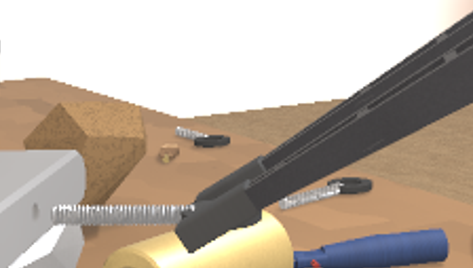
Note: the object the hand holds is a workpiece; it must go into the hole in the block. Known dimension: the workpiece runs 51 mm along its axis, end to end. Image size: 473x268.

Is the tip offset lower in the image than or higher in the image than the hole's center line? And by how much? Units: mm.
0.4 mm lower
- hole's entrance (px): (35, 213)
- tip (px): (54, 215)
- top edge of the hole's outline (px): (35, 203)
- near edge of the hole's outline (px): (32, 213)
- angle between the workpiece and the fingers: 31°
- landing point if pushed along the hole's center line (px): (36, 215)
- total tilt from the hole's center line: 0°
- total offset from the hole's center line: 0.7 mm
